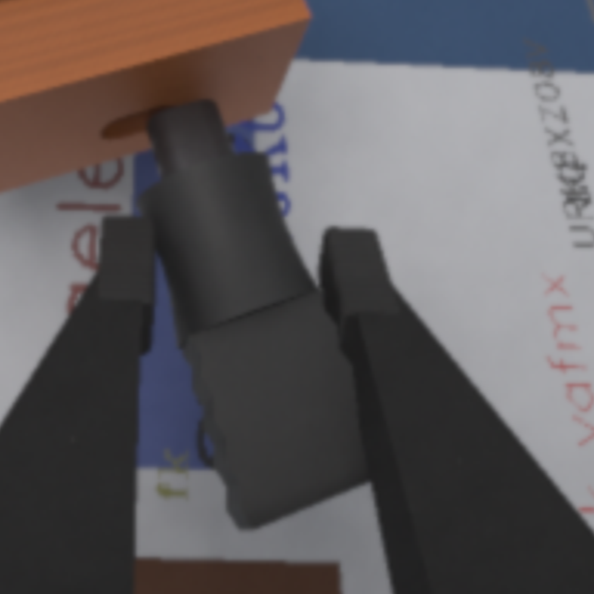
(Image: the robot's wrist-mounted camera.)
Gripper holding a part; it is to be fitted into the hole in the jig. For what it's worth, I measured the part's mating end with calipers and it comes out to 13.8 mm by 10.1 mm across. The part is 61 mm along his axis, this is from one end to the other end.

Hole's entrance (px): [139, 122]
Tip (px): [180, 114]
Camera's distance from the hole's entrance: 17.2 cm
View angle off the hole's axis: 71°
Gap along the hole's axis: 1.3 mm
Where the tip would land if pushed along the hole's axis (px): [178, 107]
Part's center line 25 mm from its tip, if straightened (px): [227, 253]

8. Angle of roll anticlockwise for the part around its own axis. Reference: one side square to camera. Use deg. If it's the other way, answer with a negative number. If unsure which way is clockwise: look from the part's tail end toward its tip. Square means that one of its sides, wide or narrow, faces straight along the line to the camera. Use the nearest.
-11

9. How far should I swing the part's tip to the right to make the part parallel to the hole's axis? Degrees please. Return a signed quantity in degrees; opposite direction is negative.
0

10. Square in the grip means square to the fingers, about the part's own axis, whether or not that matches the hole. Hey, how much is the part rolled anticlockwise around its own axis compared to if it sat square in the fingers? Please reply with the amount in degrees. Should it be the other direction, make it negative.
-1
